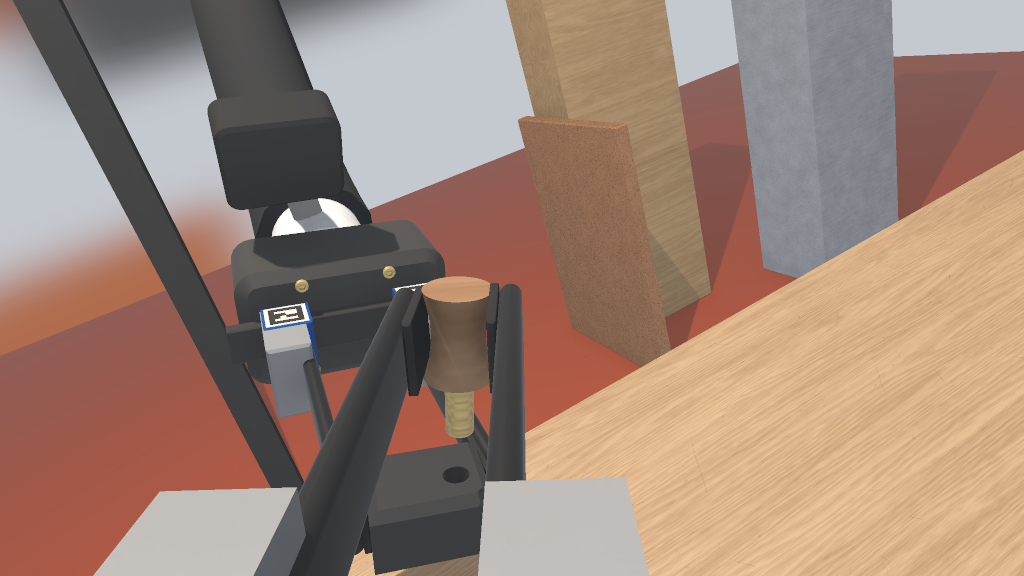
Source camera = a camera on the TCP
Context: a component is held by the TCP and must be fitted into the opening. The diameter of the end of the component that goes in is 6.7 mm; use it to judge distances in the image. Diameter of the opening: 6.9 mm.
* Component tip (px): (459, 430)
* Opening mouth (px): (456, 474)
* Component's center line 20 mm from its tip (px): (458, 354)
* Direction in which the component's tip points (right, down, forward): [-0.02, 0.93, 0.36]
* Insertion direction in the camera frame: [0.02, 0.94, 0.35]
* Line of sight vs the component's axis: 57.1 degrees
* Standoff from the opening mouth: 0.0166 m
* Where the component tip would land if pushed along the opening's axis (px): (463, 489)
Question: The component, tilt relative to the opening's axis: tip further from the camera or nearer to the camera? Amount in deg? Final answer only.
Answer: 0.6 degrees further
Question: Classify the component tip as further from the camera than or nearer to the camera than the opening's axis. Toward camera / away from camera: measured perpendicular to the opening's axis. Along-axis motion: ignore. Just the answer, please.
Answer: Nearer
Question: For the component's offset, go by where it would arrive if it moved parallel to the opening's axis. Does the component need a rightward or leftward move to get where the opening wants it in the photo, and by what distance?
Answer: Leftward, 1.5 mm
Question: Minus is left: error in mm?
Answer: 1.5 mm
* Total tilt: 2.2 degrees
